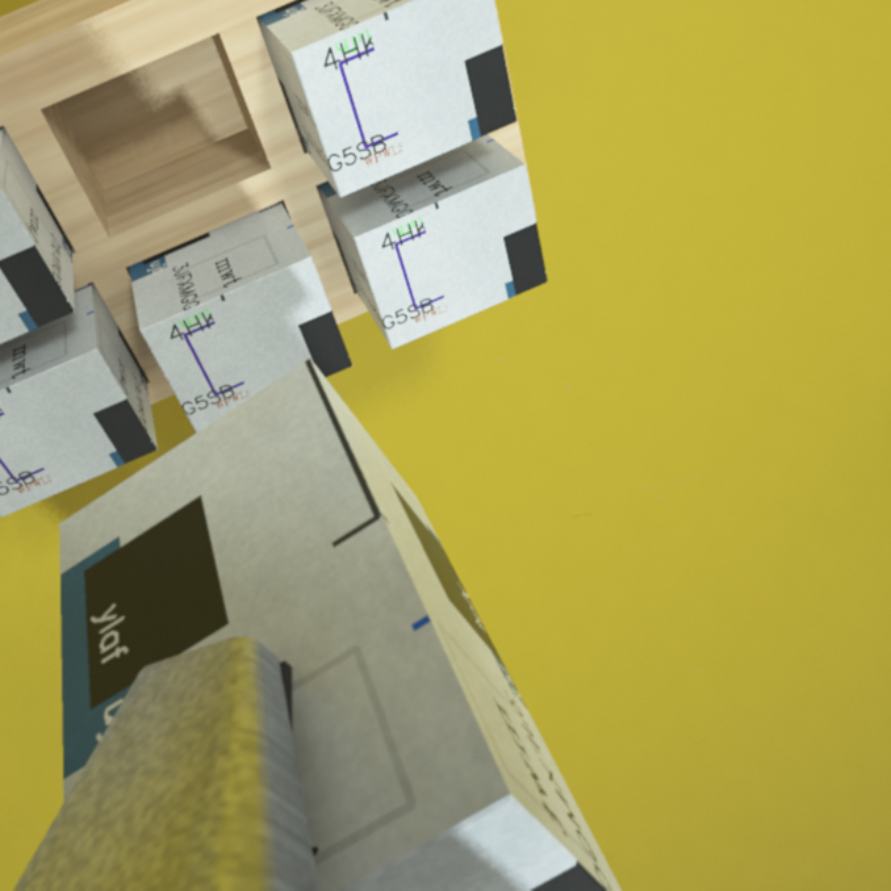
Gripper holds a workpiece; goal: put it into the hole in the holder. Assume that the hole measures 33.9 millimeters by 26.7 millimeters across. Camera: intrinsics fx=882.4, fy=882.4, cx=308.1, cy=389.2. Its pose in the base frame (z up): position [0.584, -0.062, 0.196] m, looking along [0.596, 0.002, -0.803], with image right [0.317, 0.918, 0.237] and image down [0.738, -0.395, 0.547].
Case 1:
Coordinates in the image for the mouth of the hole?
[161, 140]

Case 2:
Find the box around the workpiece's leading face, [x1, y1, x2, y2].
[59, 356, 416, 633]

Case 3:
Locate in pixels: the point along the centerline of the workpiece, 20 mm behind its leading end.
[284, 644]

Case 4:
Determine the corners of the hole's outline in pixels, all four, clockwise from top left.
[40, 109], [219, 32], [271, 168], [109, 238]

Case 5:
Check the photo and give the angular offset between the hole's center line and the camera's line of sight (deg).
19

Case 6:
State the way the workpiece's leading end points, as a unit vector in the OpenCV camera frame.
[-0.24, -0.55, 0.80]

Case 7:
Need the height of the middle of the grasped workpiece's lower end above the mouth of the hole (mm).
85.7

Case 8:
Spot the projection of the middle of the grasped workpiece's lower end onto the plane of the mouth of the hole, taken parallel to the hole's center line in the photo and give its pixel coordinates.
[166, 216]

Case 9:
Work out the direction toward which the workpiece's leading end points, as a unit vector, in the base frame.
[0.00, 0.00, -1.00]

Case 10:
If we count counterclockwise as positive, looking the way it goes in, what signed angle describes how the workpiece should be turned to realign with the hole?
-12°

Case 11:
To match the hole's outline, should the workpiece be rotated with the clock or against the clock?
with

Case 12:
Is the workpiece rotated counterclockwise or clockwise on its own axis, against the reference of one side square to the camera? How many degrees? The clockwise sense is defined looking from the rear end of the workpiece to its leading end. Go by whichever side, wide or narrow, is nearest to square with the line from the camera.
22 deg counterclockwise

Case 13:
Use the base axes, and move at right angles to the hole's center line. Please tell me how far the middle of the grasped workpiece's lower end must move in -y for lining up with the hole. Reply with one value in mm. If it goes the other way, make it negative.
-5.2

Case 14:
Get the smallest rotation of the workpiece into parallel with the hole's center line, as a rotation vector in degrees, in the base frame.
[0, 0, 0]

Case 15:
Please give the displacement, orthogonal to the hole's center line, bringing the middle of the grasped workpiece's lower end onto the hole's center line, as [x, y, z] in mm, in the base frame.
[-13.9, 5.2, 0.0]

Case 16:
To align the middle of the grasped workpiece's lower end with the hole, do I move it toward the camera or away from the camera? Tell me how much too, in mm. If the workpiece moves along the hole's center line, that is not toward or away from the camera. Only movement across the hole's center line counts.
14.5 mm toward
